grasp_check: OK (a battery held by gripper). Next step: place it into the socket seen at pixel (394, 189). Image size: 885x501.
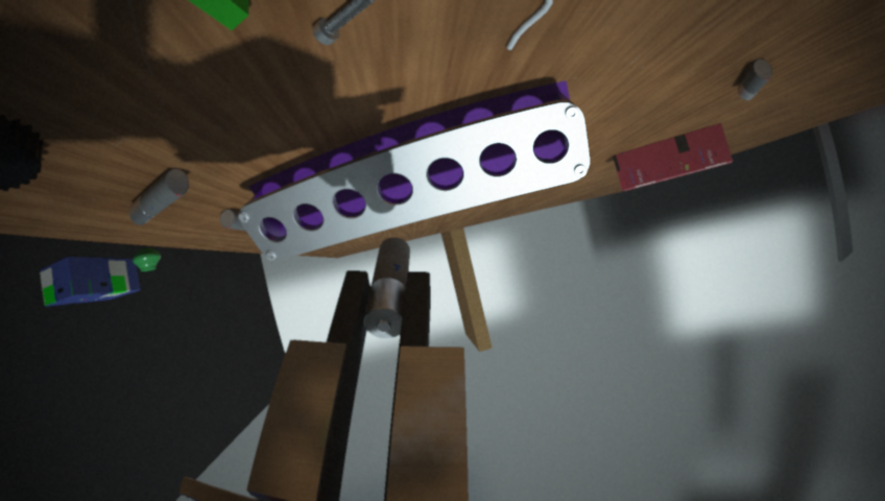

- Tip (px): [394, 250]
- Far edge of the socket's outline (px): [391, 203]
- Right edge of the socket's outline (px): [412, 193]
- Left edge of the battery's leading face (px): [379, 247]
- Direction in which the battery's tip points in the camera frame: [-0.04, -0.49, 0.87]
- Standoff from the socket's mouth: 26.1 mm
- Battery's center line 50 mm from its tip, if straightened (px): [379, 340]
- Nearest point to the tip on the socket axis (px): [387, 219]
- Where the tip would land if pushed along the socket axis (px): [400, 218]

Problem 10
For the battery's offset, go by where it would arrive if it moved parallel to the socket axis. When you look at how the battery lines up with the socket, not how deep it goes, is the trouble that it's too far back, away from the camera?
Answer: Yes

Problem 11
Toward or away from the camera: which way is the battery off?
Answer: Away from the camera

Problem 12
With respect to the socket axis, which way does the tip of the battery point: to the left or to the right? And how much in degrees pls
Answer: 0°

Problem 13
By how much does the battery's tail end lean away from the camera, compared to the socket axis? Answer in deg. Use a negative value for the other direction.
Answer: -10

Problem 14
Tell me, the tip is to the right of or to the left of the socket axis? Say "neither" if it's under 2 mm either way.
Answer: Right
